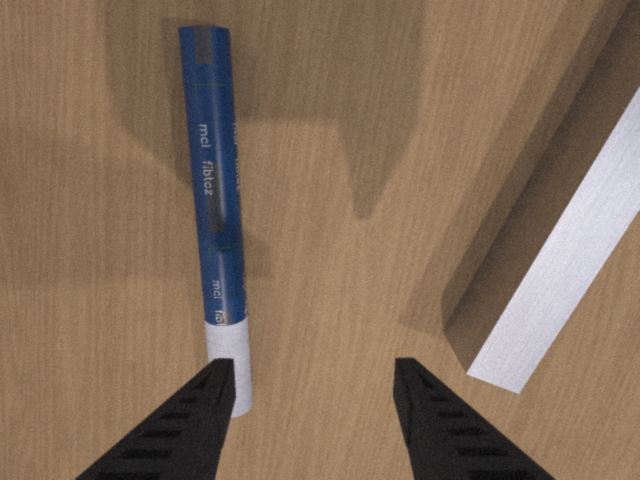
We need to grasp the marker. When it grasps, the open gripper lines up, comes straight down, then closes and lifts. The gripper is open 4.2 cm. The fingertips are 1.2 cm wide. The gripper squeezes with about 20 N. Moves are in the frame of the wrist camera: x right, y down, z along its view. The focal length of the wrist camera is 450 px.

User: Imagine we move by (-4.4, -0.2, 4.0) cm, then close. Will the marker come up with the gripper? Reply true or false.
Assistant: false

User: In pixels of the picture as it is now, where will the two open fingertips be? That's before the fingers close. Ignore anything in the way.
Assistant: (131, 338) and (251, 337)

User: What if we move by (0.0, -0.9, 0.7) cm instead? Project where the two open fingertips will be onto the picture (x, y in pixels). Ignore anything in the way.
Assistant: (239, 339) and (389, 338)

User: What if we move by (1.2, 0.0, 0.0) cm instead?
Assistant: (281, 377) and (440, 377)

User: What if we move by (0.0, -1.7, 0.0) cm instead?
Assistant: (235, 313) and (393, 313)

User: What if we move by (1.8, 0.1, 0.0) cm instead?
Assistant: (303, 380) and (461, 379)

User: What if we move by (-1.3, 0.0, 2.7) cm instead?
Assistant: (211, 352) and (341, 351)

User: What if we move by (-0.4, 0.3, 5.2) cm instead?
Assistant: (249, 342) and (360, 342)
